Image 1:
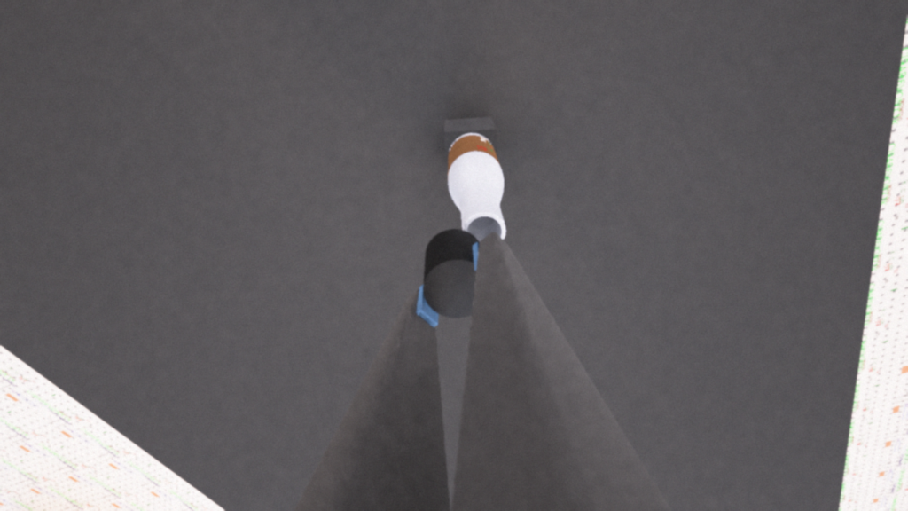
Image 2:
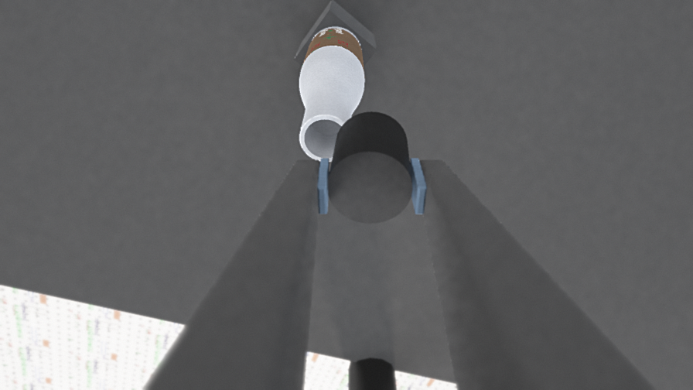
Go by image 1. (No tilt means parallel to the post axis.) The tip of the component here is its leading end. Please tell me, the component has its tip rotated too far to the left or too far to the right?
Too far to the left.
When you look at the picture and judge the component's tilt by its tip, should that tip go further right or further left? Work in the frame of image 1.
The tip should go further right.
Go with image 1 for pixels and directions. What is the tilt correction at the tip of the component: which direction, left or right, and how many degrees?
Right, 2°
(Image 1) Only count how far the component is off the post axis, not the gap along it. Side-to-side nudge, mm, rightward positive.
11.3 mm
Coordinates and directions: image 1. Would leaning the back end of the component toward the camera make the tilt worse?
Yes
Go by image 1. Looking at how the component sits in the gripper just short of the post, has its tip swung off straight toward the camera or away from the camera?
Its tip has swung 3° away from the camera.
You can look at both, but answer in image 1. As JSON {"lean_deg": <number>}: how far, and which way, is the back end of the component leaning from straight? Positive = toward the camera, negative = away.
{"lean_deg": 3}
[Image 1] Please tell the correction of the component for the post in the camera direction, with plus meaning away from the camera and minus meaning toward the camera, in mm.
-7.2 mm
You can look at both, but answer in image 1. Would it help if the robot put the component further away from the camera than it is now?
No
